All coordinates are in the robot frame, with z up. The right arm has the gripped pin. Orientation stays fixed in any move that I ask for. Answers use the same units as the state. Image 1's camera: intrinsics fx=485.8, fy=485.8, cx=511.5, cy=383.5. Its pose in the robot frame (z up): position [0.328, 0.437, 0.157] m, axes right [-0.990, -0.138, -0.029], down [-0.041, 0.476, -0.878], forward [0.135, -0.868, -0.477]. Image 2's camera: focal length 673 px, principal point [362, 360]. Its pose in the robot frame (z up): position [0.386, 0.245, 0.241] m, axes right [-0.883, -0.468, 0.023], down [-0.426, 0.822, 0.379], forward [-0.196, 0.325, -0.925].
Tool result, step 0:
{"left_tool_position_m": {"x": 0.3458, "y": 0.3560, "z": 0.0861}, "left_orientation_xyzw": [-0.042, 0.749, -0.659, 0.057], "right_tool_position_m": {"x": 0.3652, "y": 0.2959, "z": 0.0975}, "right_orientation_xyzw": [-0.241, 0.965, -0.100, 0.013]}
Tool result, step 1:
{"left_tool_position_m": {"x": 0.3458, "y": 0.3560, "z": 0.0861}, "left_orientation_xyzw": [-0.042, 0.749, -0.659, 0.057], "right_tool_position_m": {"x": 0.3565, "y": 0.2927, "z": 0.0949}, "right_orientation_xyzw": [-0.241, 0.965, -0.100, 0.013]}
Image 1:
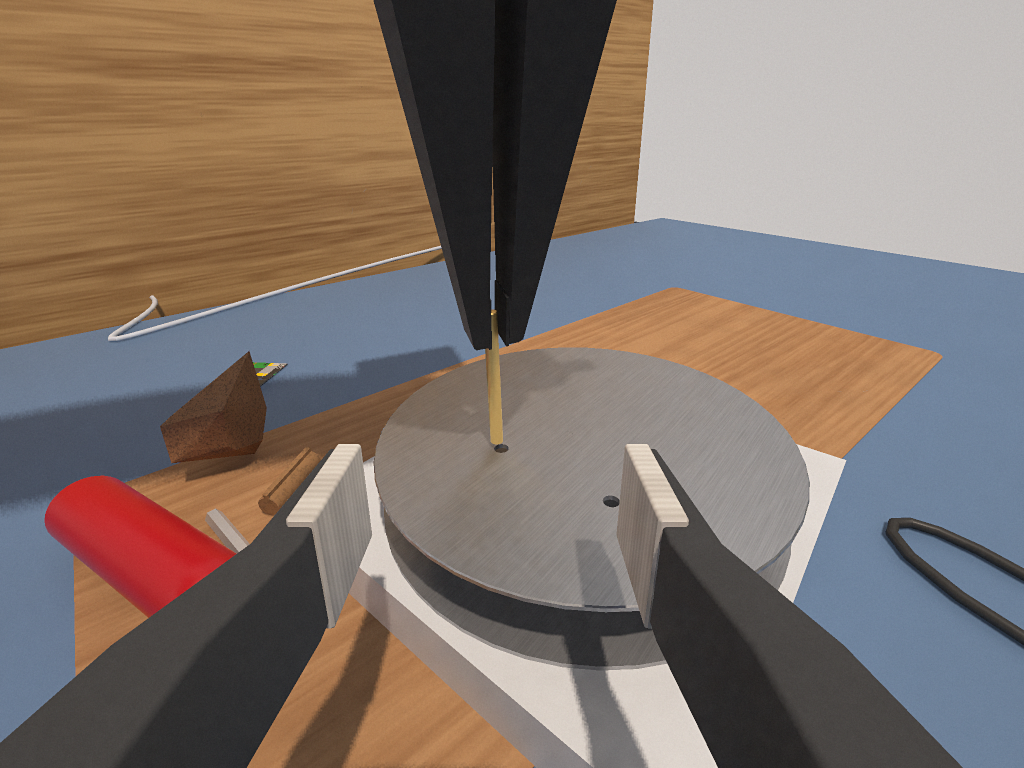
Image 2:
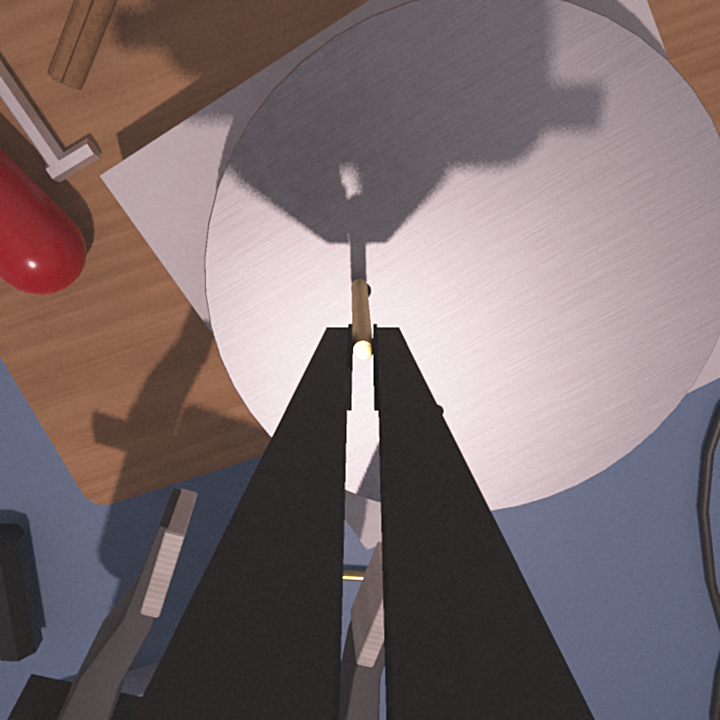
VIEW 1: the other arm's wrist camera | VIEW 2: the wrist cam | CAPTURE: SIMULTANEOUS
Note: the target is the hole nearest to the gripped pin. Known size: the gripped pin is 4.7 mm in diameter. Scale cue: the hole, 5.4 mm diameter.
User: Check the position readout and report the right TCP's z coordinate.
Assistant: 0.0949 m
